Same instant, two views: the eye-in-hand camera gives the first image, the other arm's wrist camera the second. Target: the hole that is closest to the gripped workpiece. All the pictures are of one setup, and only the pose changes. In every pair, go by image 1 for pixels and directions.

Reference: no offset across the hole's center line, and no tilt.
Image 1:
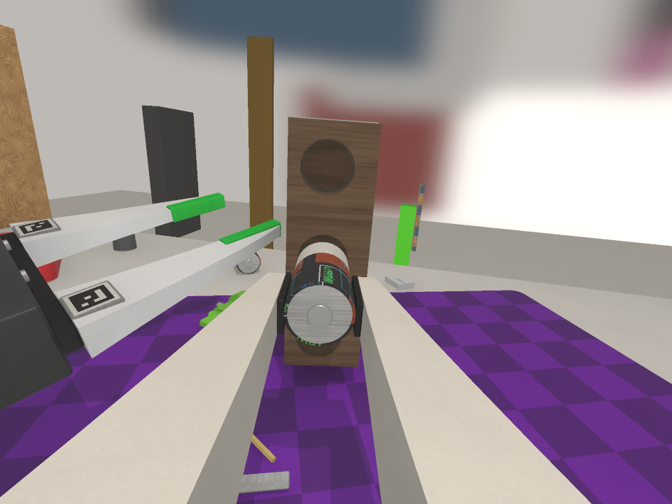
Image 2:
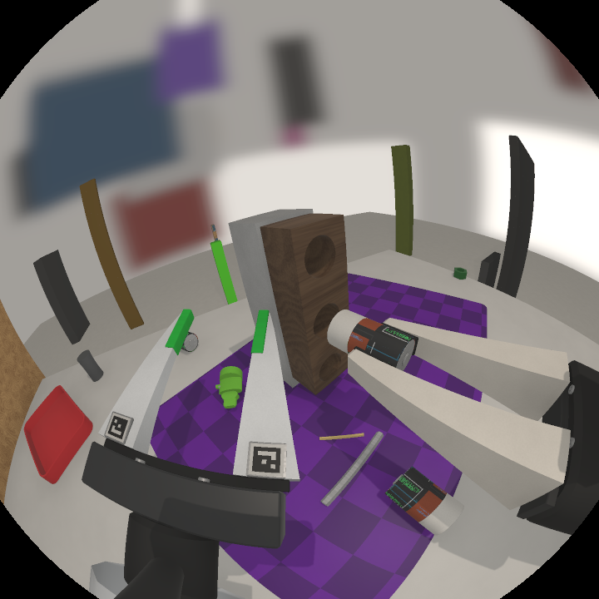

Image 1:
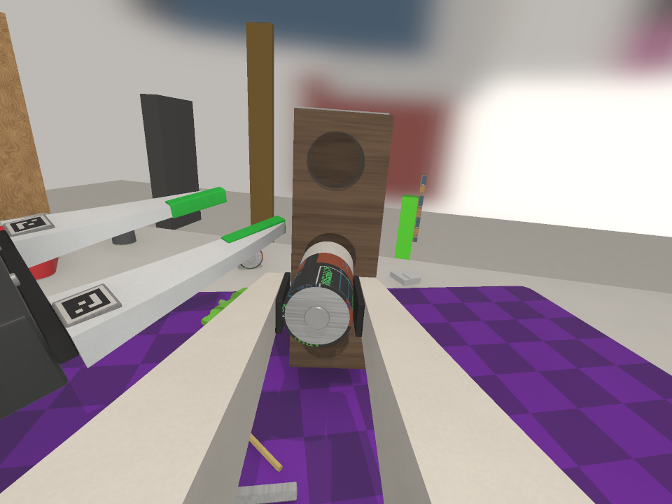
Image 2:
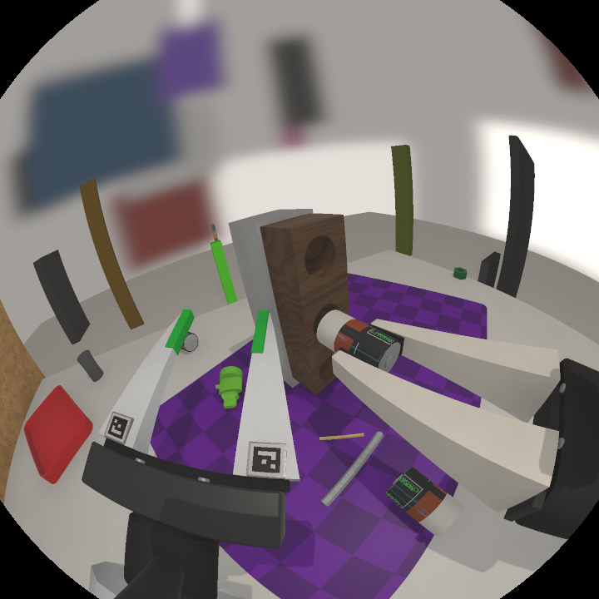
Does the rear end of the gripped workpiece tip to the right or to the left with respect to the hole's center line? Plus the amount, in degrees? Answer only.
Left, 4.0°

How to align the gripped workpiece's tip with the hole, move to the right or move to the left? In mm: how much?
Right, 1.3 mm

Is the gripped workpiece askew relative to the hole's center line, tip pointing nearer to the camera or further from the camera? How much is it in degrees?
Further, 0.5°

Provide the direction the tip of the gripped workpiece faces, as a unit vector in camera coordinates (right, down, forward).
[0.04, -0.32, 0.95]
